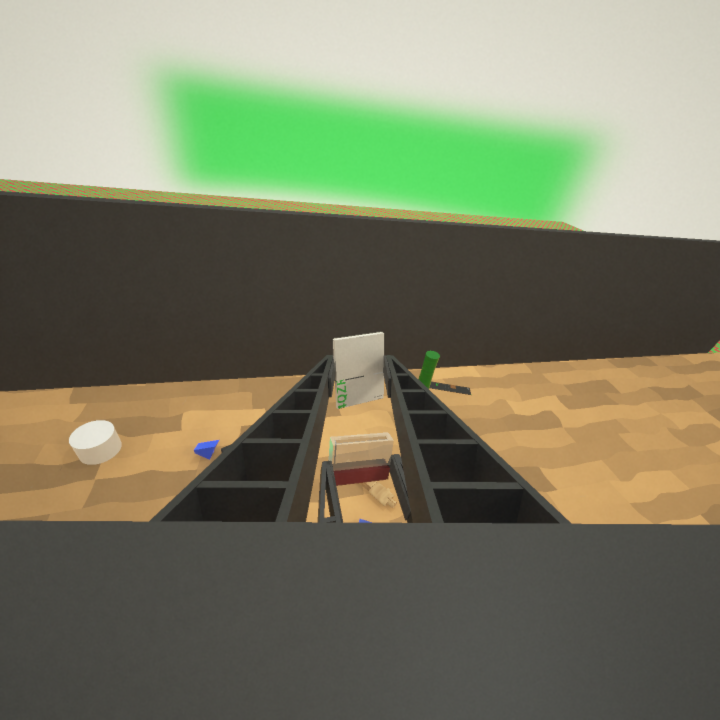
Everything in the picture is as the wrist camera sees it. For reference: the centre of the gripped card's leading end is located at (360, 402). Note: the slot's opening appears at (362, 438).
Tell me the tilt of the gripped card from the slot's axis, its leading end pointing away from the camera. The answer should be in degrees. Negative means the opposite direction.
-1.2

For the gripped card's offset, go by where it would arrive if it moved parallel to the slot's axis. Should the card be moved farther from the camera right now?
No

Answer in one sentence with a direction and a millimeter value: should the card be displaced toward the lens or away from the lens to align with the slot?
It should be displaced 5.8 mm toward the lens.

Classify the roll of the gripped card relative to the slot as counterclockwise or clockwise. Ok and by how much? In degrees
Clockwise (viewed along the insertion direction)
Counterclockwise, 11.7°

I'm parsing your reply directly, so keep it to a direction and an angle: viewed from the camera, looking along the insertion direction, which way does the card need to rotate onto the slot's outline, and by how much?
clockwise 11.7°

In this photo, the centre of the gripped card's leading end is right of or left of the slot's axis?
Left

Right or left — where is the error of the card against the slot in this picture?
Left

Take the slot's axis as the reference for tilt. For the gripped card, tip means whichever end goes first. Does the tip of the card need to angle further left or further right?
Further left

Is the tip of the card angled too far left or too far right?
Too far right

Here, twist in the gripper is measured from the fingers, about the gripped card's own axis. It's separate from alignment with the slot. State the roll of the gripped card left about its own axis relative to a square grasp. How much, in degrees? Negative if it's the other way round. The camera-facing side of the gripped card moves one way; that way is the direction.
-27.9

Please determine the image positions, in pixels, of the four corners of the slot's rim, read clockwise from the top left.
(335, 439), (385, 434), (387, 438), (336, 442)

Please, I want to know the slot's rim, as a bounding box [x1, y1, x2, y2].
[335, 434, 387, 442]

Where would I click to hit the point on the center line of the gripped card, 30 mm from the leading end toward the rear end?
(359, 340)

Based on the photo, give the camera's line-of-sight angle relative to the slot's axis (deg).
58.1°

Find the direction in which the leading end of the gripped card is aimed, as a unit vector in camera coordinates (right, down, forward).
[0.02, 0.95, 0.32]

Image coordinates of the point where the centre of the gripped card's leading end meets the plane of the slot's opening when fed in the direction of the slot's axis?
(357, 431)

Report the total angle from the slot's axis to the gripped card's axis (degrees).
6.4°
